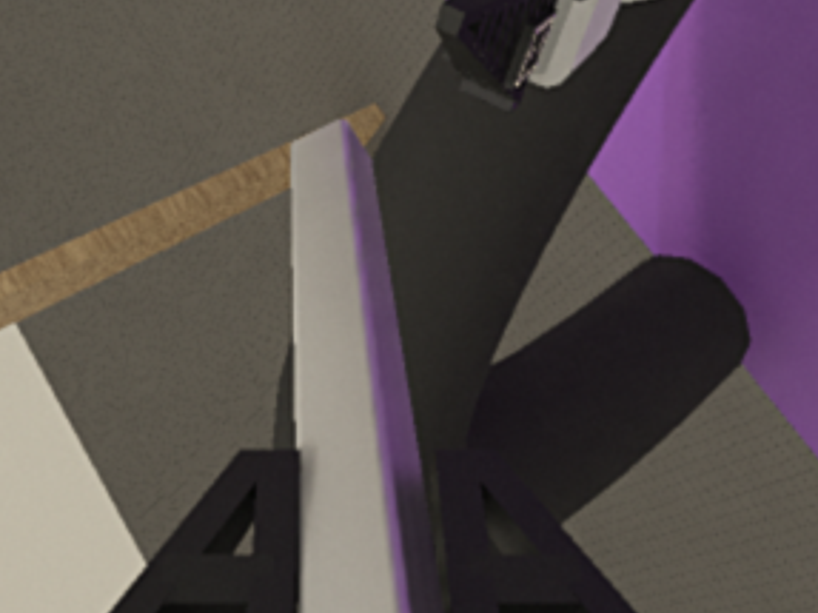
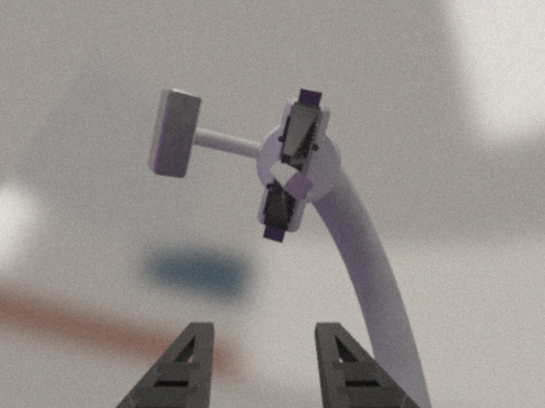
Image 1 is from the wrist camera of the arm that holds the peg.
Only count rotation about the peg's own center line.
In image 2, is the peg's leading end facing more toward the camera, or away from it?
toward
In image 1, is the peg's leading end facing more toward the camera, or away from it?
away
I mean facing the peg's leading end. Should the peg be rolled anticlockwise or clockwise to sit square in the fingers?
anticlockwise
